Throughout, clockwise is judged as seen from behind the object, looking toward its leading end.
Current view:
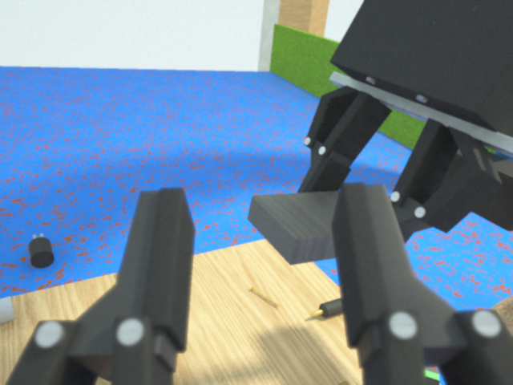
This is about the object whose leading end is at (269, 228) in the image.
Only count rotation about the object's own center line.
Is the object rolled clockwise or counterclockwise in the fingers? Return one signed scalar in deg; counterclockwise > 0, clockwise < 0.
-0.7
